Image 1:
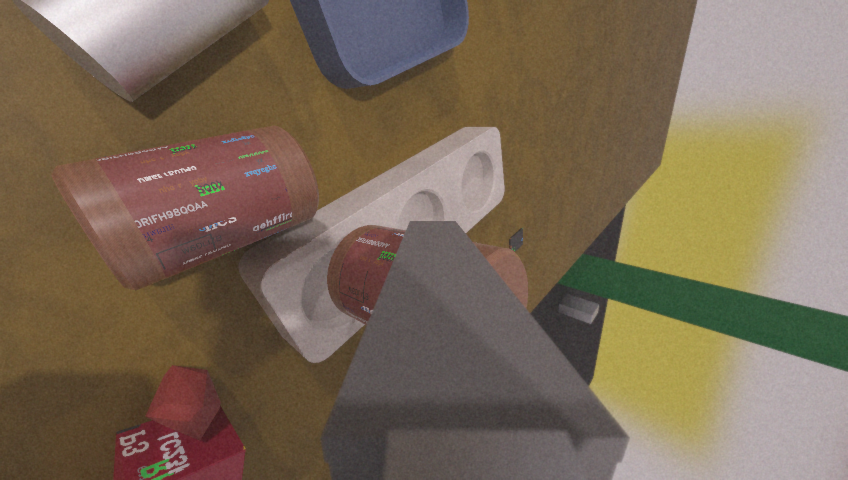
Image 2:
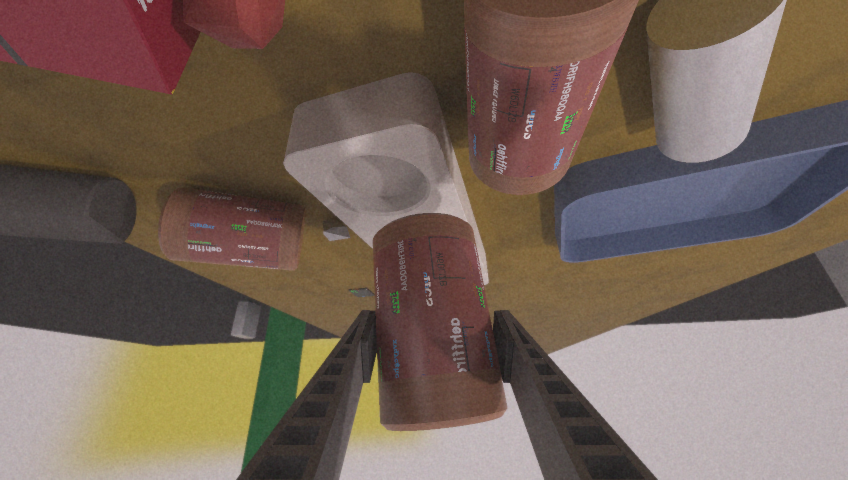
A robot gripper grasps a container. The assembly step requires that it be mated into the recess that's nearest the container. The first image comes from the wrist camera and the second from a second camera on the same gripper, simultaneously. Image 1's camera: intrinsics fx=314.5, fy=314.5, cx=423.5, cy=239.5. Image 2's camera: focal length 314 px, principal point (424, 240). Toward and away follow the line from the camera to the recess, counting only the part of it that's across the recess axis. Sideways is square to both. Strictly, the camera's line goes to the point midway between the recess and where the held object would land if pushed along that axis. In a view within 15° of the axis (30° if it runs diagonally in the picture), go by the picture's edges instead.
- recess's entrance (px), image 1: (343, 288)
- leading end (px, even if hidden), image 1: (366, 270)
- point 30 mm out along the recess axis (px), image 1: (378, 308)
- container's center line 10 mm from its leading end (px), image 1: (379, 274)
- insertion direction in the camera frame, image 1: [-0.74, -0.22, 0.64]
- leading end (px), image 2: (422, 235)
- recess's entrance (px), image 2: (378, 190)
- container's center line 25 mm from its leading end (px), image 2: (429, 291)
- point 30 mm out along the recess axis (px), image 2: (376, 246)
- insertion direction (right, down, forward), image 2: [-0.03, -0.90, 0.43]
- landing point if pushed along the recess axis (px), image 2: (421, 186)
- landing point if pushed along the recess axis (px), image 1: (335, 256)
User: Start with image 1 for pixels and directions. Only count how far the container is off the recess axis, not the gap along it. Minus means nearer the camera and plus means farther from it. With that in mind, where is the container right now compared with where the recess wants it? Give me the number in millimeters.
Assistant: -16 mm
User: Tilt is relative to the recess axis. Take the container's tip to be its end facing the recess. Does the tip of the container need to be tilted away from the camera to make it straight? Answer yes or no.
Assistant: no
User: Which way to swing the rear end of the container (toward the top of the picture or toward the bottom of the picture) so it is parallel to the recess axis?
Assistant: down
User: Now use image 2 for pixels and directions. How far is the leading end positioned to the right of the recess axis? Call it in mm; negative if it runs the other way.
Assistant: 20
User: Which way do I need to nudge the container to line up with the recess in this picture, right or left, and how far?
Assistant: Left, 20 mm
